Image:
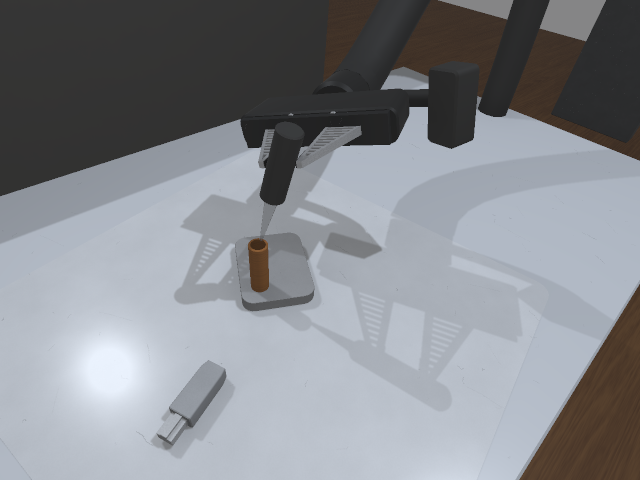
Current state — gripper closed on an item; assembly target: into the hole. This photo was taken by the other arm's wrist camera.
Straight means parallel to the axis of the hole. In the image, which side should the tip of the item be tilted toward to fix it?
Right
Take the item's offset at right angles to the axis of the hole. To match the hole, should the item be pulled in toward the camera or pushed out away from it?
Pulled in
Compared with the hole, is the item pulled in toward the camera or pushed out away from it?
Pushed out
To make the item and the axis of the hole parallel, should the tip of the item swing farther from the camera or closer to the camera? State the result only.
Closer
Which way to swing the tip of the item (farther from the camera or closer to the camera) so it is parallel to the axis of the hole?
Closer
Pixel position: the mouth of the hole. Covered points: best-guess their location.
(258, 244)
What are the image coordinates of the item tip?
(261, 239)
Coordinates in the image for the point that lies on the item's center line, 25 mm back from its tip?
(267, 217)
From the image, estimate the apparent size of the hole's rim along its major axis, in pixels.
16
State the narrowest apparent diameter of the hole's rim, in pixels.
11
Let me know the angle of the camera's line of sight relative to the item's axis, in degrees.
43
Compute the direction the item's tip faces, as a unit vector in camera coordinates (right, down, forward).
[-0.28, 0.67, 0.69]
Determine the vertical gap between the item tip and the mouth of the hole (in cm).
0.20
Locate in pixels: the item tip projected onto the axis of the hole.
(257, 242)
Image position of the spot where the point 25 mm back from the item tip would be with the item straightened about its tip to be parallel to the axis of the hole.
(259, 214)
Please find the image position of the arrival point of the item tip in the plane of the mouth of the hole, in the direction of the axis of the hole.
(261, 241)
